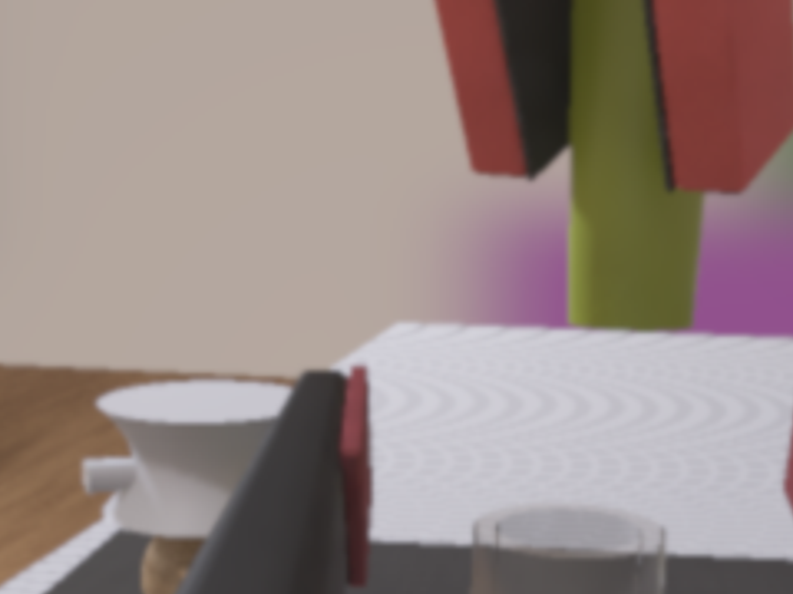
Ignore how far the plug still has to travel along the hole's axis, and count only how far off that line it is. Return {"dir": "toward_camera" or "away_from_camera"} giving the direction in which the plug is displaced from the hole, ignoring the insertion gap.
{"dir": "away_from_camera"}
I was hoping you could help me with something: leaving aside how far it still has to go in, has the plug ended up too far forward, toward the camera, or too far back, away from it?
back
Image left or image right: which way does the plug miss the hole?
Image right
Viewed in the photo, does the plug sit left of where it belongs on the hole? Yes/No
No
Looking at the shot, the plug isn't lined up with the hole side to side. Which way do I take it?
Left
